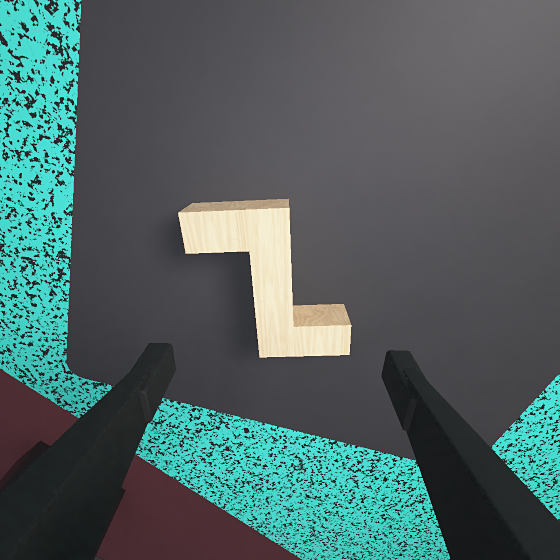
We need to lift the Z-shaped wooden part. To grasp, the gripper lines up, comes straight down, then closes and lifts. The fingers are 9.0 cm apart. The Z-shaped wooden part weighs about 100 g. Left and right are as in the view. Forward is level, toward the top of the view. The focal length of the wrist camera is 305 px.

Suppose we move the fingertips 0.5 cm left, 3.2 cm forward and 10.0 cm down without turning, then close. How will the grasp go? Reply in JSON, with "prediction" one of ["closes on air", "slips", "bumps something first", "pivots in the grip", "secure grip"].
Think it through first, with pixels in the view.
Open fingertips: [209, 225] and [340, 229]
Their height above the table: 1.6 cm
Way in: a finger hits the Z-shaped wooden part at [200, 220].
Answer: {"prediction": "bumps something first"}

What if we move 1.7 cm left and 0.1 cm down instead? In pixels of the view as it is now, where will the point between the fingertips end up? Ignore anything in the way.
[240, 358]

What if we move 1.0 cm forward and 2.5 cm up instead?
[277, 383]
